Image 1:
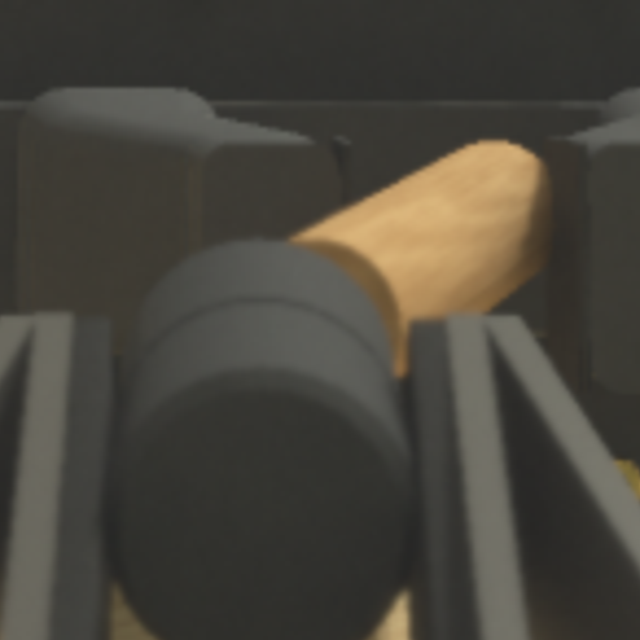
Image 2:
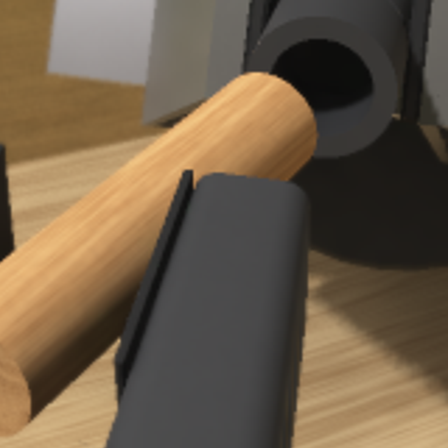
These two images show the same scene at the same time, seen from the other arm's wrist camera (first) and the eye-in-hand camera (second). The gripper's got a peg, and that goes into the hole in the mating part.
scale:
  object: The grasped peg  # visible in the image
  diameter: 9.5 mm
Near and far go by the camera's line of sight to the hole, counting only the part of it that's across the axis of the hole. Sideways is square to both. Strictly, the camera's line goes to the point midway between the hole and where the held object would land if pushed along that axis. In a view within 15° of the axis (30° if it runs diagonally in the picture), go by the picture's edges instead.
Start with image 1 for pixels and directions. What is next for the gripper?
Swing the peg's tail end 18° left and 6° towards the camera, pivoting on its tip. Move the peg 3.4 mm left. Then push it straight in.
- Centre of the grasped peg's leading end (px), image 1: [318, 325]
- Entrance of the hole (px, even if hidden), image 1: [257, 374]
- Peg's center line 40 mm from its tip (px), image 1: [488, 217]
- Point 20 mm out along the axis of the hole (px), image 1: [254, 276]
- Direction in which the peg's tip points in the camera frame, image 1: [-0.31, -0.04, -0.95]
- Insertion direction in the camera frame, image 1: [0.00, 0.04, -1.00]
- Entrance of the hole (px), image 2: [321, 88]
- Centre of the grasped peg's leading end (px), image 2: [267, 123]
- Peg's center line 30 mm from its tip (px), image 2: [72, 290]
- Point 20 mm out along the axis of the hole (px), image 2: [286, 180]
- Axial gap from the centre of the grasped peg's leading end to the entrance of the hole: 9.3 mm
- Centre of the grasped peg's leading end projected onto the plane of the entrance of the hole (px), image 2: [284, 83]
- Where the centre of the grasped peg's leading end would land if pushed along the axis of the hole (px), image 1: [322, 374]

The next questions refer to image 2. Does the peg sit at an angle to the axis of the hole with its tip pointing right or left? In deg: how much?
Right, 16°

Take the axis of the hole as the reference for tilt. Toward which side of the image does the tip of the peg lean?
Right
